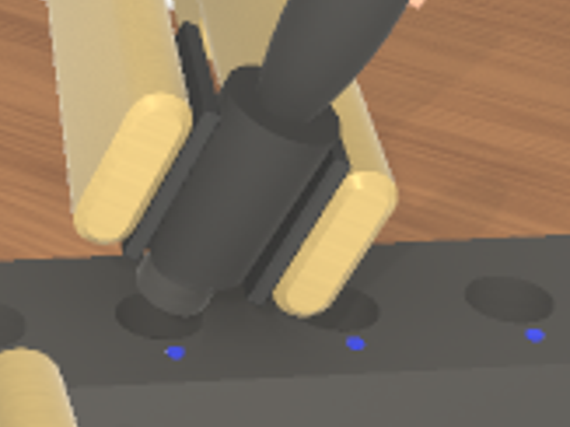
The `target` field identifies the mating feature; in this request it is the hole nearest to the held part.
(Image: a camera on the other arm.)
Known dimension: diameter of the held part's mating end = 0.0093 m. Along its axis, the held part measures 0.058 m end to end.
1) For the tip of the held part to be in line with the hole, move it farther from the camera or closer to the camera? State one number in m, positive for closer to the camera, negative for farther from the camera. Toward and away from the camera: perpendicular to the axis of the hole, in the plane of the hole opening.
0.003
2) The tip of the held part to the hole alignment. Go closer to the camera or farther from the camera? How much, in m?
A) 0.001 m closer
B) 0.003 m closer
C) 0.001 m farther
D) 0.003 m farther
B
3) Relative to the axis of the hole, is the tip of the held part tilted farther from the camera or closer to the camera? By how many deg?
Farther, 3.2 deg
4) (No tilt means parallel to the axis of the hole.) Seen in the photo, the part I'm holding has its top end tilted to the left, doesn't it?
No
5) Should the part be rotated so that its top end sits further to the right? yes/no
no
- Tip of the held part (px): [169, 290]
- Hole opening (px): [159, 315]
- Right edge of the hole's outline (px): [203, 320]
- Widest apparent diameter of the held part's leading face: 73 px
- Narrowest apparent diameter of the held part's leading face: 40 px
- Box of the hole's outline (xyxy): [115, 291, 203, 340]
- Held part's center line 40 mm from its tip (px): [334, 22]
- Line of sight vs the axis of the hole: 57.2 deg
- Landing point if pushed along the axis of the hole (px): [167, 303]
